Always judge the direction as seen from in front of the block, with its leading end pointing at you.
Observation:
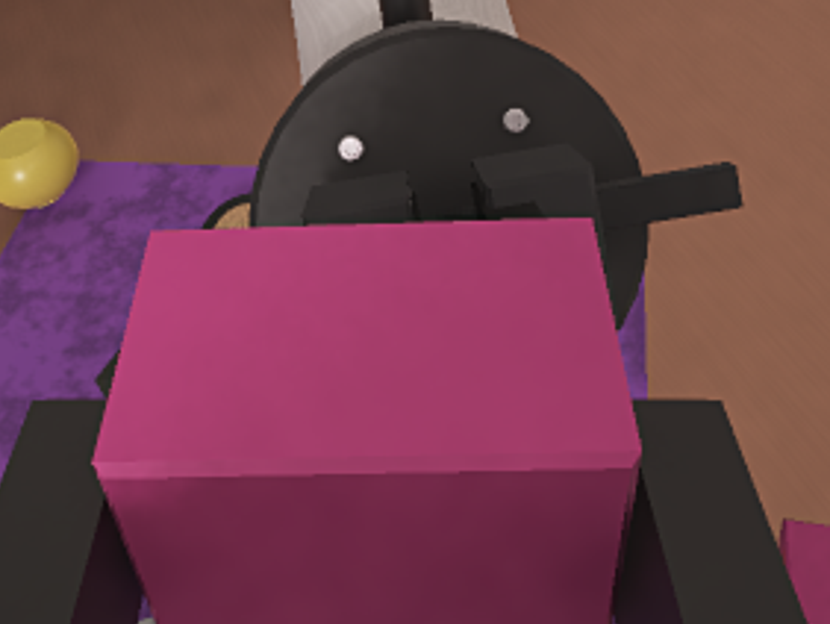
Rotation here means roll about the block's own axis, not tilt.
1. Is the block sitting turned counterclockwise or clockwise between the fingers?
Clockwise
